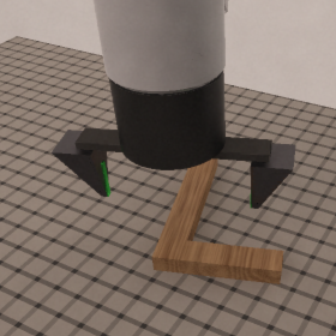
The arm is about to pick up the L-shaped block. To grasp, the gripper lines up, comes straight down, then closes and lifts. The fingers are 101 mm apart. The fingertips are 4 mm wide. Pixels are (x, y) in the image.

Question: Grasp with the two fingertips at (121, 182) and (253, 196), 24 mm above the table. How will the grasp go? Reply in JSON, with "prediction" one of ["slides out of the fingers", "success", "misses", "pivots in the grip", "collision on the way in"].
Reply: {"prediction": "misses"}
